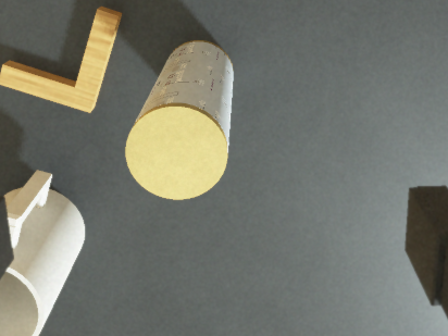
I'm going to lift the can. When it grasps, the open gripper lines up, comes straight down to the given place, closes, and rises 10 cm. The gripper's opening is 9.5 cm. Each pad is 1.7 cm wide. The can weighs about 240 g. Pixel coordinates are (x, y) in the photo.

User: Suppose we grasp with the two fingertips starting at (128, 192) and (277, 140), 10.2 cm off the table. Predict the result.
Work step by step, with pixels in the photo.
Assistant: Way in: clear.
The fingers overlap it by 3.2 cm from their tips.
They only catch its edge, so the first finger pushes it aside.
Answer: A finger catches its edge, and pushes it aside.
